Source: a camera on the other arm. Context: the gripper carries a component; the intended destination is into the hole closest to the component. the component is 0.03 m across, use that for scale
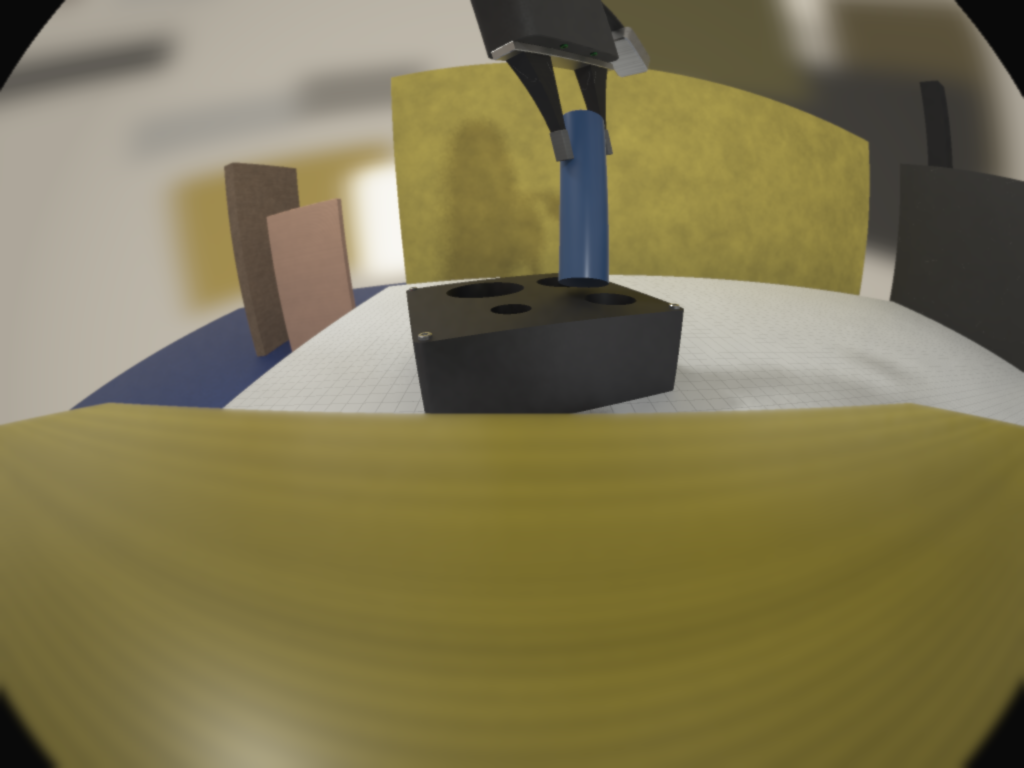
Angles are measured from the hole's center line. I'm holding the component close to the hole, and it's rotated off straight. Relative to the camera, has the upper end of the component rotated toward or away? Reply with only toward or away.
away
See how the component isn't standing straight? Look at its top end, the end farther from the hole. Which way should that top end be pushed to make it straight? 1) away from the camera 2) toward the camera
2
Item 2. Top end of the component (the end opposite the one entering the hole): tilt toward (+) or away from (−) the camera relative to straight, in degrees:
-22°
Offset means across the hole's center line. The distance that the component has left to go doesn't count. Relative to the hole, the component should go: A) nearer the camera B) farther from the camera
A
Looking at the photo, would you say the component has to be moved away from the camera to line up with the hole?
No
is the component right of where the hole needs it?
no
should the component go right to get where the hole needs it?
yes
